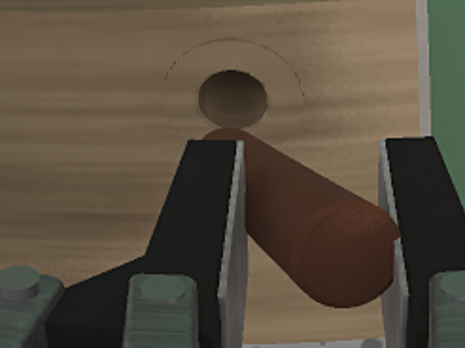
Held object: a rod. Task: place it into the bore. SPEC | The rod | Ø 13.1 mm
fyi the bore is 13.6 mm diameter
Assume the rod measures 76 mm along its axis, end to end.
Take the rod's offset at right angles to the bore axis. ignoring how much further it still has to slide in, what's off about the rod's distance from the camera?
it's too far
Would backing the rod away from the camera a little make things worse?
Yes
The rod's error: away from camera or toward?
Away from the camera.
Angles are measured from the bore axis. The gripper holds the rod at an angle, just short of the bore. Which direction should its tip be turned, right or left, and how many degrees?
Right, 11.2 degrees
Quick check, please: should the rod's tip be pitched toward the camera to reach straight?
Yes
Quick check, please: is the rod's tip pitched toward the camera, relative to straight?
No
